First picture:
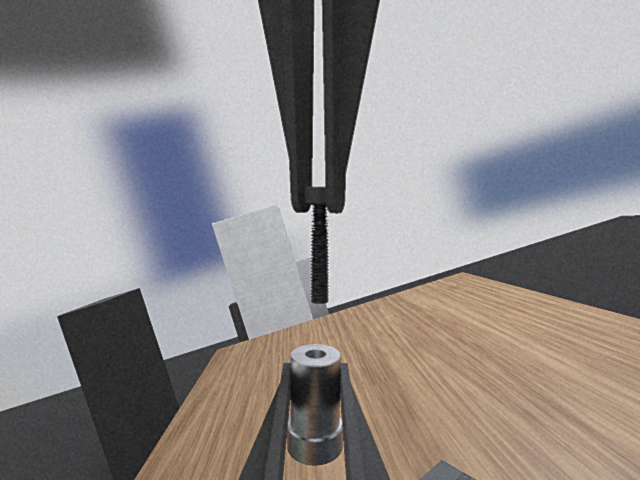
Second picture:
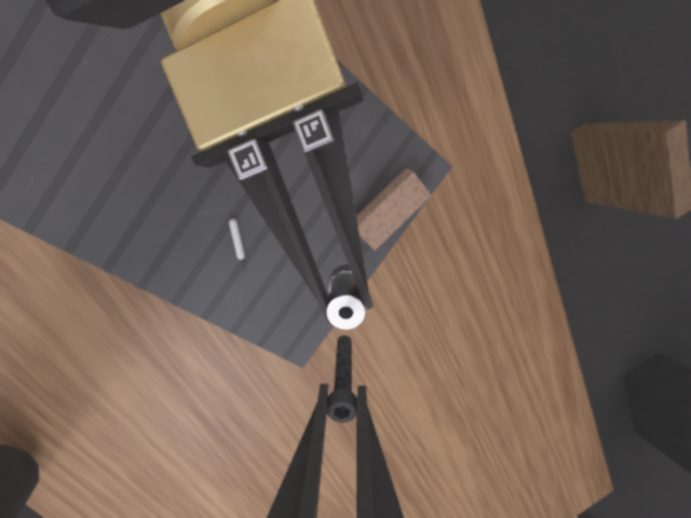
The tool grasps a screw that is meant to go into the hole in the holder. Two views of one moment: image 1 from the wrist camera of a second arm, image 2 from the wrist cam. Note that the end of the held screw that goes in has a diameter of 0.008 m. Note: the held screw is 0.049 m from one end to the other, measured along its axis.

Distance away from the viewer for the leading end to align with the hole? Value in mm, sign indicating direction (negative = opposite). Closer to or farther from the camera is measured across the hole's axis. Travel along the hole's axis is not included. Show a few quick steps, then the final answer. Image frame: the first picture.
The first picture: leading end at x=319, y=301, hole at x=315, y=353
The second picture: leading end at x=344, y=341, hole at x=345, y=312
Let g be the gap along the axis, d the offset away from the first picture's camera, and s the offset to the right in the first picture
s ≈ 1.6 mm
In the first picture it looks 21.5 mm out along the axis: 0.91 g + 0.41 d = 21.5
In the second picture it looks 14.5 mm out along the axis: 0.51 g + 0.79 d + 0.36 s = 14.5
Solving: g = 22.1 mm, d = 3.3 mm
Answer: -3.3
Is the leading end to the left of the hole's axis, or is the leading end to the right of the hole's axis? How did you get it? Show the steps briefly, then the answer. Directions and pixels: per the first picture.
Leading end at x=319, y=301, hole at x=315, y=353
Gap along the axis ≈ 21.9 mm
Pushed straight in, it lands at x=319, y=350
Its miss has a component of 3.7 px to the right
Scale that way ≈ 2.3 px/mm
Offset = 3.7 / 2.3 = 1.6 mm
Answer: Right
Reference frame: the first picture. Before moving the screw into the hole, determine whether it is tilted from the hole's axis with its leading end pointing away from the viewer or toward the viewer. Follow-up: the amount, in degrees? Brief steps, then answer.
If it were straight, the screw would be seen about 74° from end-on
It's seen about 74° from end-on
Its rear end leans 74 - 74 = 0°
Answer: 0°
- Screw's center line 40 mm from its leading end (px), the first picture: x=319, y=209
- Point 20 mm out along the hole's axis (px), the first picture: x=316, y=308
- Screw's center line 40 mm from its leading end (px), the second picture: x=342, y=396
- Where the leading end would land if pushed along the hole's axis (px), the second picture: x=345, y=318
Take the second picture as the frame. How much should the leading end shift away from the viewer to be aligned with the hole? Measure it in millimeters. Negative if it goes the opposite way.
-3.9
